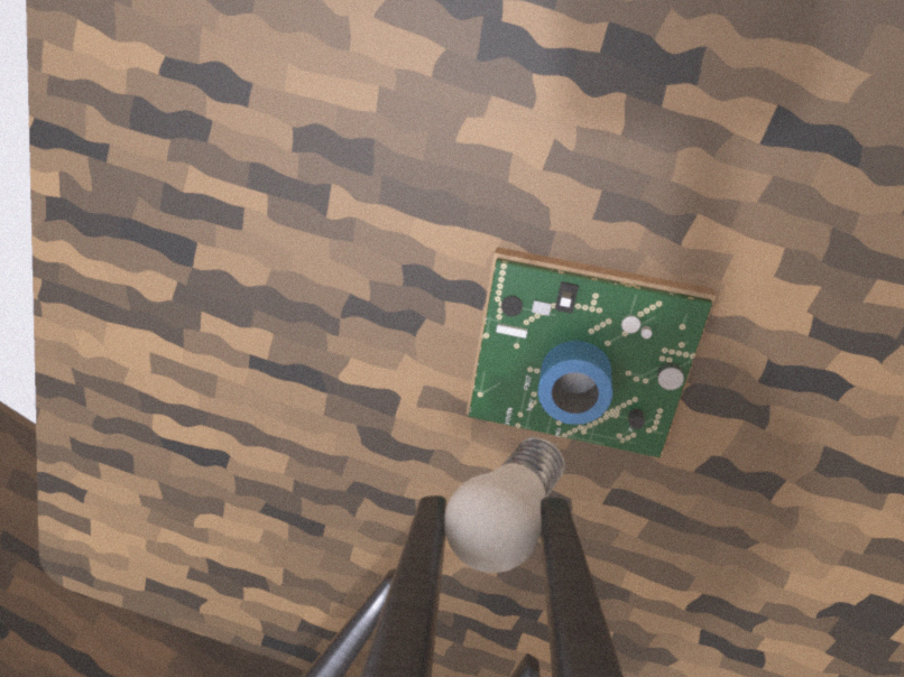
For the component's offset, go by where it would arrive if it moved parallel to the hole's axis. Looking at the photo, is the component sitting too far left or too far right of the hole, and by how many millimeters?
Too far left, 7.8 mm

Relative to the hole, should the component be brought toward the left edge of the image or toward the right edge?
It should be brought toward the right edge.

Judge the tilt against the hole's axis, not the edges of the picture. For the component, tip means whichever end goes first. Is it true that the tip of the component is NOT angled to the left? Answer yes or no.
yes

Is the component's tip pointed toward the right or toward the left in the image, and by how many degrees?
Toward the right, 20°

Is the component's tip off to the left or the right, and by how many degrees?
The right, 20°

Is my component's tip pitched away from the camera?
No.

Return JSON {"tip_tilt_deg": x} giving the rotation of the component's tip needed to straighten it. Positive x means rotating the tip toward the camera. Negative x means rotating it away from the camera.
{"tip_tilt_deg": -2}

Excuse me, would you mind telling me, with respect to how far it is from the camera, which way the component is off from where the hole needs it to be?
Too near the camera

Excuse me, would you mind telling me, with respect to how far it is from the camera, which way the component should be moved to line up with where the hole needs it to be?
Farther from the camera
